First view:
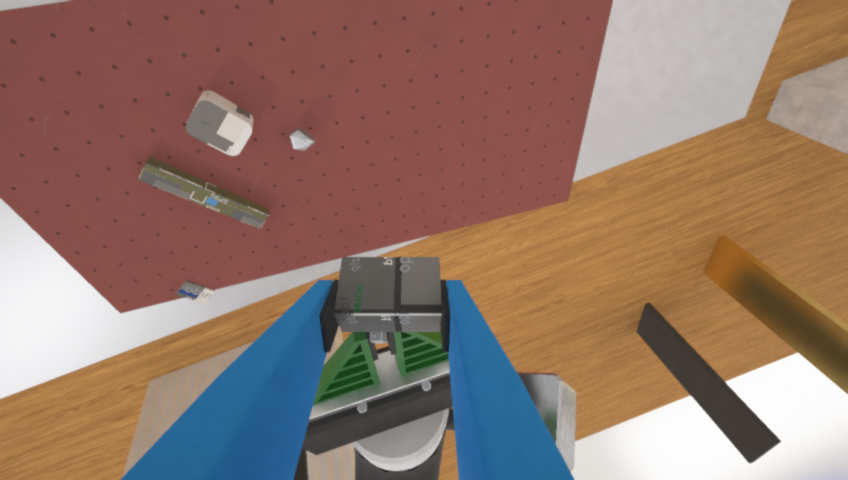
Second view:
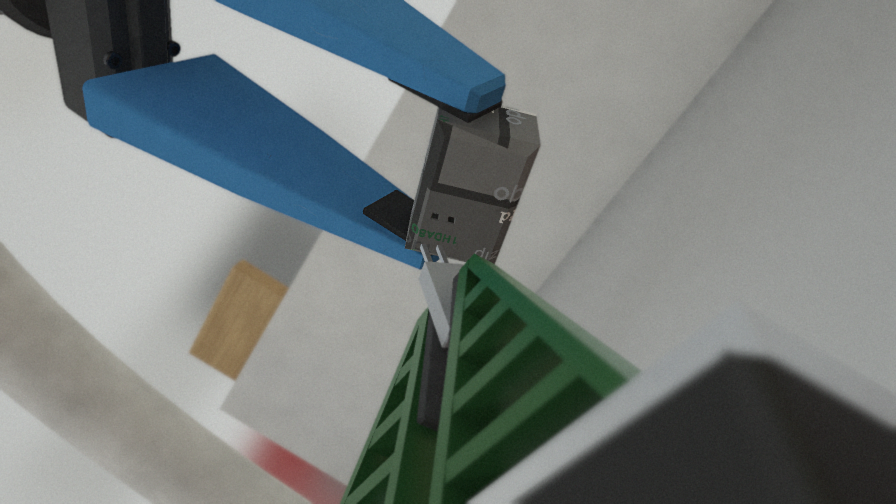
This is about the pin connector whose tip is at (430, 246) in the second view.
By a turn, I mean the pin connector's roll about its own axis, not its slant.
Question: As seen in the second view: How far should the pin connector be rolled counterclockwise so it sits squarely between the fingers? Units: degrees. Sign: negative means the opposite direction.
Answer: -13
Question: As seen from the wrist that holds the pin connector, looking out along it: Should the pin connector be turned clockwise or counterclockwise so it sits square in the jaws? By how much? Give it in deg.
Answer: clockwise, 13°
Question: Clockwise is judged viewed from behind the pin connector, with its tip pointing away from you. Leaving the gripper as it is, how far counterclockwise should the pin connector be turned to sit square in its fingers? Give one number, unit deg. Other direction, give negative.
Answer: -13
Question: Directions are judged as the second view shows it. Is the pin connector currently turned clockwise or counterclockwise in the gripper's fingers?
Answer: counterclockwise
